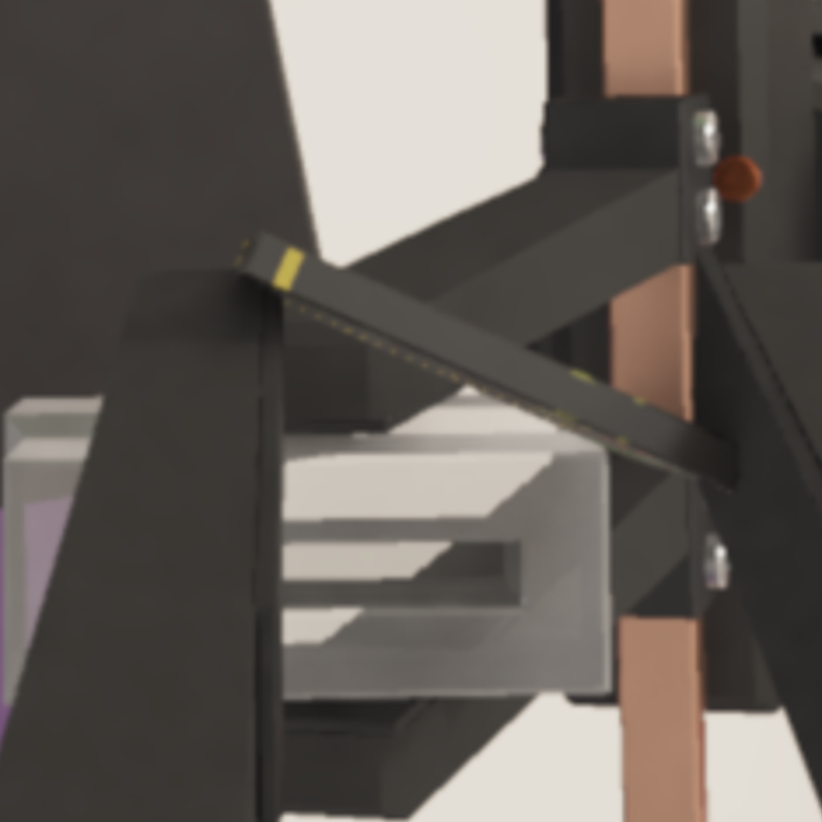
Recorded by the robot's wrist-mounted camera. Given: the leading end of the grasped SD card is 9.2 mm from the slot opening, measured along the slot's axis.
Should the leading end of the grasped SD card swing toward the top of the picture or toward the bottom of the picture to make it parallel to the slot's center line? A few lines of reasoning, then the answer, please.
Leading end at (426, 348)
30 mm back along its center line: (492, 360)
If it were straight, that would be at (465, 387)
The difference has a component of 26.7 px toward the top of the picture
At about 22.27 px/mm, that's 26.7 / 22.27 = 1.2 mm
Its rear end leans asin(1.2 / 30) = 2° that way, so its leading end points toward the bottom of the picture
Answer: up
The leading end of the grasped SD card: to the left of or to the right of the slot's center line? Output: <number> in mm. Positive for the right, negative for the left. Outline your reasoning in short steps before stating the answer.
Leading end at (426, 348), slot at (307, 578)
Gap along the axis ≈ 9.2 mm
Pushed straight in, it lands at (417, 339)
Its miss has a component of 109.7 px to the right
Scale that way ≈ 16.62 px/mm
Offset = 109.7 / 16.62 = 6.6 mm
Answer: 6.6
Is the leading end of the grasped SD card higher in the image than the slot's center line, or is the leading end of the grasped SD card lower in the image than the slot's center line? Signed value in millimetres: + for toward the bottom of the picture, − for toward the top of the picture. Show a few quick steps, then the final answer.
Leading end at (426, 348), slot at (307, 578)
Gap along the axis ≈ 9.2 mm
Pushed straight in, it lands at (417, 339)
Its miss has a component of 237.8 px toward the top of the picture
Scale that way ≈ 16.71 px/mm
Offset = 237.8 / 16.71 = 14.2 mm
Answer: -14.2
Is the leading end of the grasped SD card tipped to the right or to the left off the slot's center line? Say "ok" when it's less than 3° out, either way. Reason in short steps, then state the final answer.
Leading end at (426, 348)
30 mm back along its center line: (492, 360)
If it were straight, that would be at (465, 387)
The difference has a component of 26.8 px to the right
At about 22.15 px/mm, that's 26.8 / 22.15 = 1.2 mm
Its rear end leans asin(1.2 / 30) = 2° that way, so its leading end points to the left
Answer: ok
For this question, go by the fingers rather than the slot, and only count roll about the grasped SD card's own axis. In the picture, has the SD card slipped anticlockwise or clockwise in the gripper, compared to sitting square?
clockwise
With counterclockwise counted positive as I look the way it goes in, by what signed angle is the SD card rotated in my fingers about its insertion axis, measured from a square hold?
-24°
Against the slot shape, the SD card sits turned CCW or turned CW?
CW
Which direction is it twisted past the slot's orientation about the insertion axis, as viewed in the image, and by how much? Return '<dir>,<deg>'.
clockwise,25
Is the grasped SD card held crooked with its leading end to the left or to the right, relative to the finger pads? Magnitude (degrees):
left, 3°
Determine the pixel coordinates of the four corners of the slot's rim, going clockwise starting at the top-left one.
(91, 548), (521, 542), (522, 607), (92, 614)
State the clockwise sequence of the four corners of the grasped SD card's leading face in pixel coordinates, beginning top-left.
(240, 246), (626, 416), (611, 450), (225, 280)
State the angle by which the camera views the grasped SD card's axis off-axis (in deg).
6°
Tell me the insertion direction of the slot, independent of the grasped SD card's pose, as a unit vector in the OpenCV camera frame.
[-0.04, 0.04, 1.00]
